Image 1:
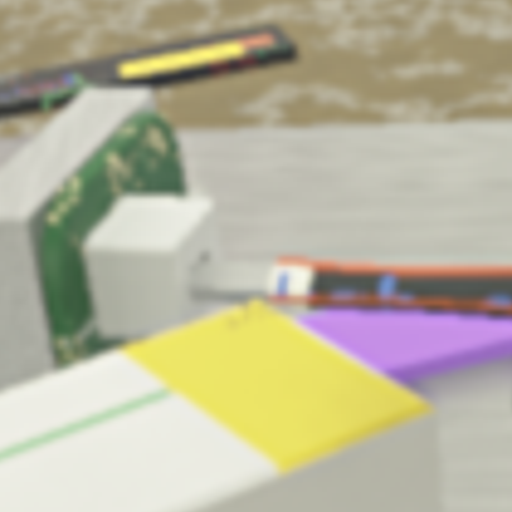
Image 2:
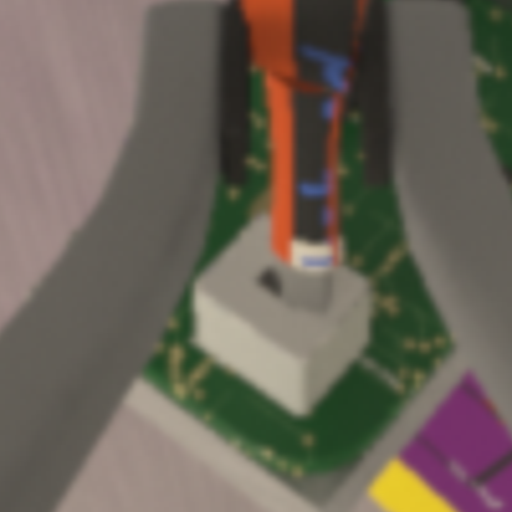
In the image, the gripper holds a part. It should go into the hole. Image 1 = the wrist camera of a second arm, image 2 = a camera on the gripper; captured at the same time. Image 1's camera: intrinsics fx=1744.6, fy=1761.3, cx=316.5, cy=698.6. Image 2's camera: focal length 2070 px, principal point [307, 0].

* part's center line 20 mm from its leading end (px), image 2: [306, 199]
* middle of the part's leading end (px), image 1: [194, 281]
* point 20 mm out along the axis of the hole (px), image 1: [354, 275]
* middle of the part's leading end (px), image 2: [306, 300]
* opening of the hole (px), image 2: [282, 285]
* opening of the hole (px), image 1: [201, 269]

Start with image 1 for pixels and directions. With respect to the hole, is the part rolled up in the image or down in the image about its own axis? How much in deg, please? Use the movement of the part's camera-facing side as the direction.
Can't tell exactly from this view: probably between 14 degrees down and 43 degrees down. I'd look again from closer, or from another side.
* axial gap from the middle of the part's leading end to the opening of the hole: 0.2 mm
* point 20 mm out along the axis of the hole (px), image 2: [280, 183]

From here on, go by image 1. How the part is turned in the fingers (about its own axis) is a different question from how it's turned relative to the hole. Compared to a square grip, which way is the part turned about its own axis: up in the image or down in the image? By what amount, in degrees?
Hard to tell from this view: probably between 30 degrees up and 0 degrees. A closer look or another angle would help.
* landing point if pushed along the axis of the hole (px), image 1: [193, 281]
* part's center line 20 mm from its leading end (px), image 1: [349, 287]
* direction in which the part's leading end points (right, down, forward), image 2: [0.00, 0.62, 0.79]
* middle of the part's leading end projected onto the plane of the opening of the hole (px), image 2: [306, 301]

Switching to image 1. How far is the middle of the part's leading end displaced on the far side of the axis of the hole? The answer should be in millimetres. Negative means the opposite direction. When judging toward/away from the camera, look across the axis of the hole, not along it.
-2.9

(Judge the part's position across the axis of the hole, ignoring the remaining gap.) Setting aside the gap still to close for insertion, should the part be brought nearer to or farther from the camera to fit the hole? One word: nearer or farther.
farther
